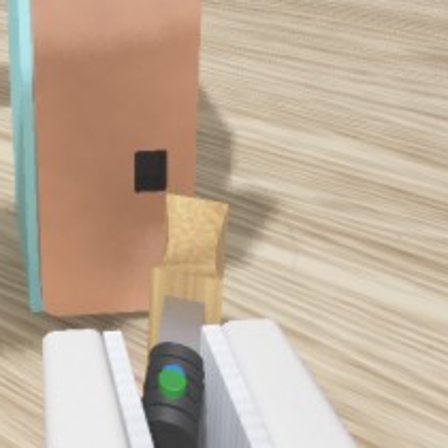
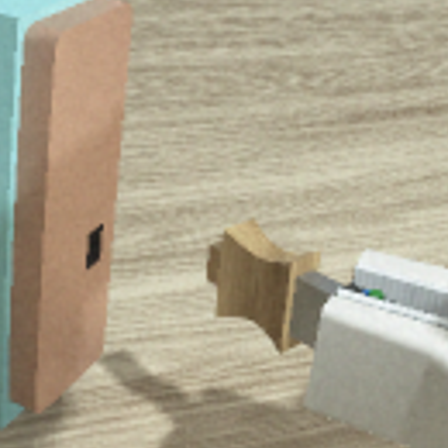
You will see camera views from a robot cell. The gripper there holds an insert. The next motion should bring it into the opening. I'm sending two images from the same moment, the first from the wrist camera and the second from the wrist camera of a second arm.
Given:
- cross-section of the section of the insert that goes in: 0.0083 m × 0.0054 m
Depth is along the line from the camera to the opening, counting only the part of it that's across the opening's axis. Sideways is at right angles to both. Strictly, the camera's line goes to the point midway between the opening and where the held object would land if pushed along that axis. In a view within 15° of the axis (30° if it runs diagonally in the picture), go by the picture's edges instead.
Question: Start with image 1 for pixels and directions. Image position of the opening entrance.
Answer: (150, 171)
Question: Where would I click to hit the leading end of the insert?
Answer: (196, 237)
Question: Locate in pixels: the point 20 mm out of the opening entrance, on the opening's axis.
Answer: (180, 238)
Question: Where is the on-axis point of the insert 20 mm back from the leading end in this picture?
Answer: (184, 324)
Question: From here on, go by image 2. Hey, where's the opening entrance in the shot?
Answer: (94, 247)
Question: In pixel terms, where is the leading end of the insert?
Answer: (216, 259)
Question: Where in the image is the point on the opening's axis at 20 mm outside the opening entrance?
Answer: (176, 274)
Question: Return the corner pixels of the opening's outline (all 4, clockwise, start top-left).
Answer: (88, 234), (103, 222), (100, 259), (85, 271)
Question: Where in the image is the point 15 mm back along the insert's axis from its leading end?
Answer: (269, 286)
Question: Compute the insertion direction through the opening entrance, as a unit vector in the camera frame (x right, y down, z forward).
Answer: [-0.90, -0.21, 0.38]
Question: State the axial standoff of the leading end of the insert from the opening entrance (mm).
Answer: 28.4
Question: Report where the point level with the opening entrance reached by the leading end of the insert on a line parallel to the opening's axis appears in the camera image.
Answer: (96, 220)
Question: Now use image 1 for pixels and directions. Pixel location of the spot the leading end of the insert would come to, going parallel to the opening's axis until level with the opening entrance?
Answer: (151, 141)
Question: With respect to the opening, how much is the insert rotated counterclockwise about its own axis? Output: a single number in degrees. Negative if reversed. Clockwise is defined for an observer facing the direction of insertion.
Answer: -1.3
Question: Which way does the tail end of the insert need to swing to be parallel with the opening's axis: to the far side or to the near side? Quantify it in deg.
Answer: 11.0° to the far side
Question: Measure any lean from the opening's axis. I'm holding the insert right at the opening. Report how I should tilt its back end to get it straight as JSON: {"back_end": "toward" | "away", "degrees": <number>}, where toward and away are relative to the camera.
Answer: {"back_end": "away", "degrees": 11.0}
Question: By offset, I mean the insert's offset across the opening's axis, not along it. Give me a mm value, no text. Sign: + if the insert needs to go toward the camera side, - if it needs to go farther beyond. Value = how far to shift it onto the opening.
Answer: -6.3
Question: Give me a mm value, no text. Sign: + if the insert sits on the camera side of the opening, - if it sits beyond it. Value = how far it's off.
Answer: 6.3
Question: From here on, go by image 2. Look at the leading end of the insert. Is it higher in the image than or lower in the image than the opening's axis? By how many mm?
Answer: 5.7 mm higher
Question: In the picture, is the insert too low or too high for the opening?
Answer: It's too high in the picture.
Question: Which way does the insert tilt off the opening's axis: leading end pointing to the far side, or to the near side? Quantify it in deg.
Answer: 19.7° to the far side
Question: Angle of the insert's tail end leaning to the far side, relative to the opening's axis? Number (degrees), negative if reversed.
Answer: -19.7
